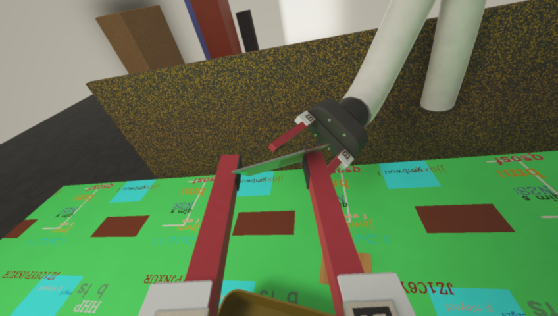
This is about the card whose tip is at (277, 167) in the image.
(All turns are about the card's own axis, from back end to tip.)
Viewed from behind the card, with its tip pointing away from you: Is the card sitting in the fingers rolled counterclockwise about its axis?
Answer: yes
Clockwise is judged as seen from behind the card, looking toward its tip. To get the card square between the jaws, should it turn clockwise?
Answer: yes
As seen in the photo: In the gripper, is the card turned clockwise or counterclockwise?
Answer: counterclockwise
